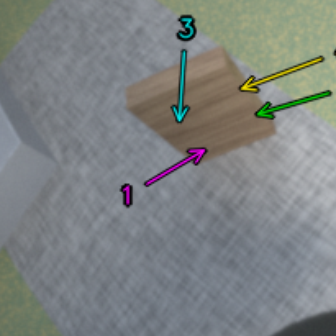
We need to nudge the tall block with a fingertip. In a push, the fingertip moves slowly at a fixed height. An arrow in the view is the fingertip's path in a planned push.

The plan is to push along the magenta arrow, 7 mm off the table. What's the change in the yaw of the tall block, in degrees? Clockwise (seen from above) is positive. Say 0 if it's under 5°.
0
